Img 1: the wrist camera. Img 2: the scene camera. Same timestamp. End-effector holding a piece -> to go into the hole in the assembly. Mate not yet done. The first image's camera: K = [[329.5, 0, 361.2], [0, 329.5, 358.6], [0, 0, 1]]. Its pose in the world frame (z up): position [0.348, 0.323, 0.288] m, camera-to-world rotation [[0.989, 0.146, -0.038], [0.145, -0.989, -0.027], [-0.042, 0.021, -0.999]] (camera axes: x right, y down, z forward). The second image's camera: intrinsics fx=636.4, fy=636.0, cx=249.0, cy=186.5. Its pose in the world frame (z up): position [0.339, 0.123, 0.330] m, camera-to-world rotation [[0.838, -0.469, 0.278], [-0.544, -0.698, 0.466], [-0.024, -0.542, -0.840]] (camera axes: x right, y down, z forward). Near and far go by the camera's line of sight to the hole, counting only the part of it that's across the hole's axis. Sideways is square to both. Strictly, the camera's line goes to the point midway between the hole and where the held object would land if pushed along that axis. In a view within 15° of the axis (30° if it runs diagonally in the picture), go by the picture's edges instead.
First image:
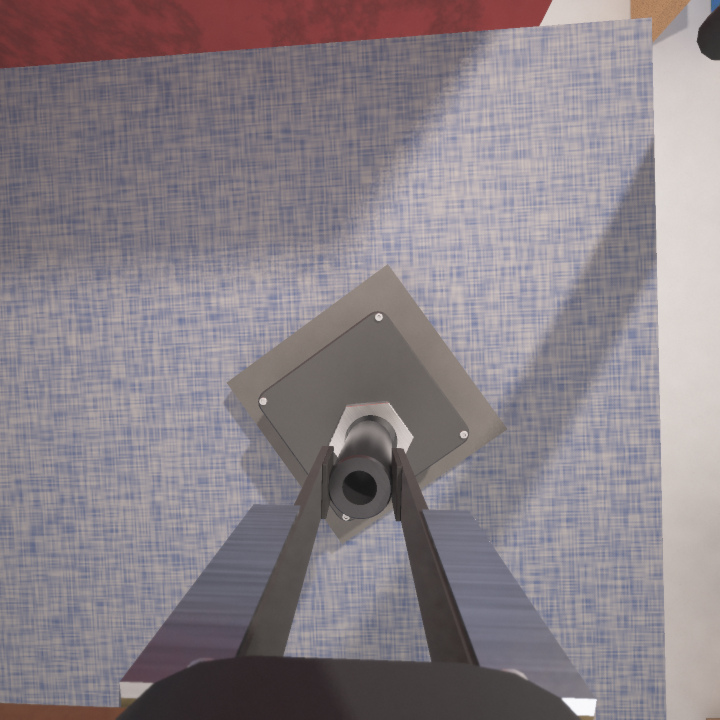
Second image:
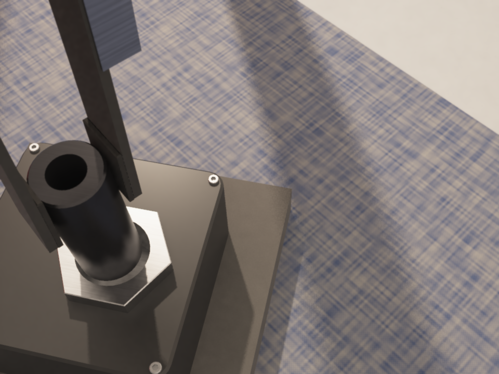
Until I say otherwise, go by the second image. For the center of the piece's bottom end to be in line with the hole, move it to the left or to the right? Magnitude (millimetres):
0.9 mm right

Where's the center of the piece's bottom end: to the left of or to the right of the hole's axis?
Left

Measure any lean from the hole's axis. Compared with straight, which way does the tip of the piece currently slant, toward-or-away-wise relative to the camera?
Away from the camera

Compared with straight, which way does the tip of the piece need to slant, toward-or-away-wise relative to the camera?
Toward the camera

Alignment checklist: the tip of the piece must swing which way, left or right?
left

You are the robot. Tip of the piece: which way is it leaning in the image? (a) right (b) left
a

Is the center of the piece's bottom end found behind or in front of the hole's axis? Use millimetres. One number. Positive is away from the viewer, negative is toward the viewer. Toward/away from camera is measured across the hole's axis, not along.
-0.6

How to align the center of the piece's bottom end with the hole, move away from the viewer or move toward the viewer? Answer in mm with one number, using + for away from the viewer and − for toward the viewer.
+0.6
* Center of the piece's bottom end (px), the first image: [369, 442]
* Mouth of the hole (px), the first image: [370, 441]
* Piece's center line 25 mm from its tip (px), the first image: [366, 456]
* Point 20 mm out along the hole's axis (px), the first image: [370, 450]
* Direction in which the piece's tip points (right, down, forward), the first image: [0.09, -0.04, 1.00]
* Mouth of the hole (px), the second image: [112, 250]
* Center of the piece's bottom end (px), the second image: [110, 250]
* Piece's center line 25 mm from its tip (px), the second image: [95, 225]
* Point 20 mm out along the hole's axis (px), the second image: [102, 228]
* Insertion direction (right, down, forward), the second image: [0.02, 0.54, 0.84]
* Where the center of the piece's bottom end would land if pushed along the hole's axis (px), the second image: [111, 252]
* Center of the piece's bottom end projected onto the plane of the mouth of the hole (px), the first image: [369, 442]
